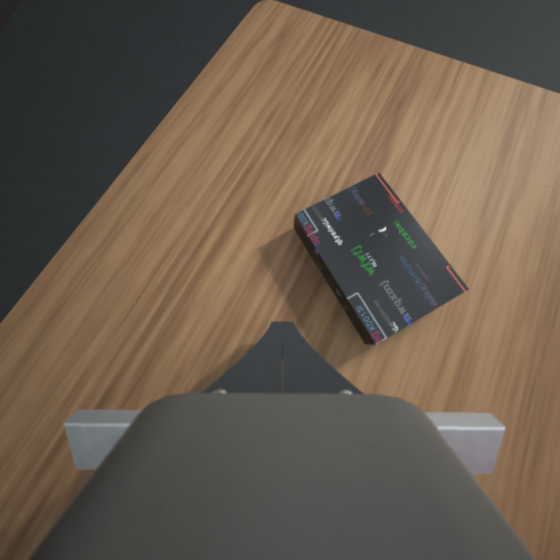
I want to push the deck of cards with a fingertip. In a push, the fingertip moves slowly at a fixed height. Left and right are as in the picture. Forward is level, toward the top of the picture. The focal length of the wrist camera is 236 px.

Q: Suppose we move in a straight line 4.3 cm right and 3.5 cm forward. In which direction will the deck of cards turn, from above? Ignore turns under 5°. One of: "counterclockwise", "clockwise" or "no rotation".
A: no rotation

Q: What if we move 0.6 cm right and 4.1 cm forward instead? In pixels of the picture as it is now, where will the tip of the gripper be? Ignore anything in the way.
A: (292, 266)

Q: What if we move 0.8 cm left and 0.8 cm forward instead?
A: (268, 318)

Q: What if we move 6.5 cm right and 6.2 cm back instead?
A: (408, 454)

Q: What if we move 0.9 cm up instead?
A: (282, 331)
